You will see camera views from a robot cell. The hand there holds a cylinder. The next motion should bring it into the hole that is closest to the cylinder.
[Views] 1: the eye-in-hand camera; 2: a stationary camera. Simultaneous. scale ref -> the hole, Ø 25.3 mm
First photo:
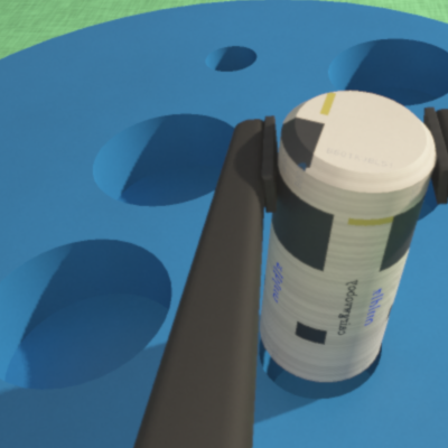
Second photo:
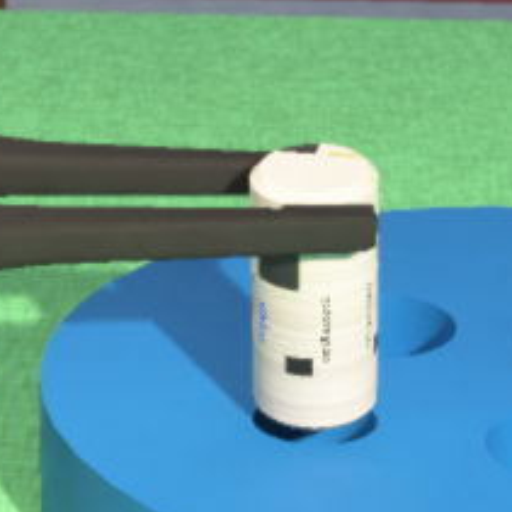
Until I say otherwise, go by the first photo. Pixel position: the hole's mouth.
[320, 345]
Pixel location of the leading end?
[319, 334]
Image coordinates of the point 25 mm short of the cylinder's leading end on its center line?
[336, 250]
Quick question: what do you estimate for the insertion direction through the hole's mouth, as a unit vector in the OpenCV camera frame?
[0.06, 0.79, 0.62]
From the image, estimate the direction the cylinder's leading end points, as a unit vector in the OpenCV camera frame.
[-0.11, 0.76, 0.65]
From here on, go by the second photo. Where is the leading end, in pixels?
[315, 402]
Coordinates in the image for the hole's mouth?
[314, 419]
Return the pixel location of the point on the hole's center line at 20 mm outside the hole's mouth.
[317, 326]
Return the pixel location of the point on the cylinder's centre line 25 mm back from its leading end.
[314, 293]
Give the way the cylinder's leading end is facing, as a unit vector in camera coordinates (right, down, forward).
[0.03, 0.87, 0.50]
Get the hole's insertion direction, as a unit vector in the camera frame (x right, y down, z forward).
[-0.01, 0.94, 0.35]
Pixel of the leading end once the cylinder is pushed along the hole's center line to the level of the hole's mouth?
[314, 419]
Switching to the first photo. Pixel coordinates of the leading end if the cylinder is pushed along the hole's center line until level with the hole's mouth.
[320, 345]
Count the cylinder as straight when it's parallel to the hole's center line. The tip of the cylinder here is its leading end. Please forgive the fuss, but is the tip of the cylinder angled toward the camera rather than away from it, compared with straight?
No
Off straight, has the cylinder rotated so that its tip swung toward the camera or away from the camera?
Away from the camera
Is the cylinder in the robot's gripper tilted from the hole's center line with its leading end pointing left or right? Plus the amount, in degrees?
Left, 9 deg
